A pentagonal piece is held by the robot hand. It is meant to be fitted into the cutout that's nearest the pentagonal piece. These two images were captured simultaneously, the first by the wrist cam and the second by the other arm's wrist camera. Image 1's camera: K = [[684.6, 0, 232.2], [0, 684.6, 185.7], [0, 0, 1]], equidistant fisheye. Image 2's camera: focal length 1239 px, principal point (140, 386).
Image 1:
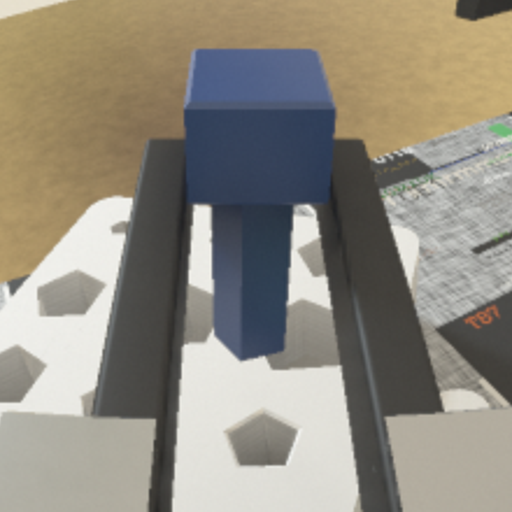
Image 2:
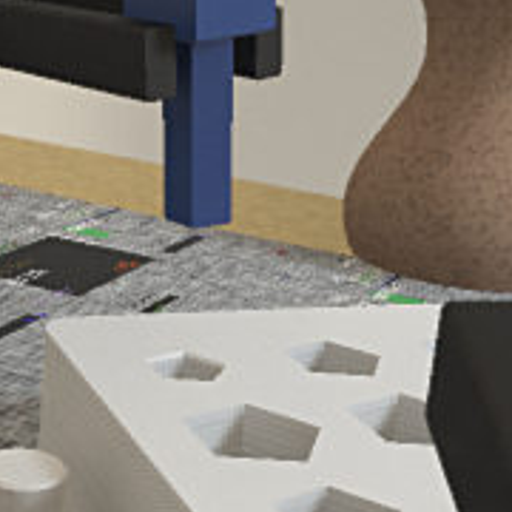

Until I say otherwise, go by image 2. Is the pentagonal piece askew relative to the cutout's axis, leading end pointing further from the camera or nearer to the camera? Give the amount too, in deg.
Further, 4°
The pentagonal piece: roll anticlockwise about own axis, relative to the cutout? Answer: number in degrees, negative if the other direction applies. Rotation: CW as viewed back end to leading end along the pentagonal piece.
20
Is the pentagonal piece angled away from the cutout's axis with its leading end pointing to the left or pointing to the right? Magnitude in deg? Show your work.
Leading end at (200, 219)
50 mm back along its center line: (199, 25)
If it were straight, that would be at (220, 24)
The difference has a component of 20.3 px to the left
At about 4.02 px/mm, that's 20.3 / 4.02 = 5.0 mm
Its back end leans asin(5.0 / 50) = 6° that way, so its leading end points to the right
So: Right, 6°
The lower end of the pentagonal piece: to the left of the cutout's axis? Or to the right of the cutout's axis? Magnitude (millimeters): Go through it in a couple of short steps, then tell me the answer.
Leading end at (200, 219), cutout at (186, 366)
Gap along the axis ≈ 42.3 mm
Pushed straight in, it lands at (184, 367)
Its miss has a component of 2.1 px to the left
Scale that way ≈ 3.6 px/mm
Offset = 2.1 / 3.6 = 0.6 mm
So: Left, 0.6 mm
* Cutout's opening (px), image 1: (262, 439)
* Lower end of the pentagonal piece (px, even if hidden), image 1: (252, 336)
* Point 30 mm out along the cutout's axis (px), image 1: (252, 371)
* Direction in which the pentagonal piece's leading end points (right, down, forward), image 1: [0.00, 0.84, 0.55]
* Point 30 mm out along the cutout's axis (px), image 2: (197, 263)
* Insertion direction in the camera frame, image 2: [-0.08, 0.92, 0.37]
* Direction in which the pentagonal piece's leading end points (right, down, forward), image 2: [0.02, 0.90, 0.43]
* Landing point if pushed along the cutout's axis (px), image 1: (266, 438)
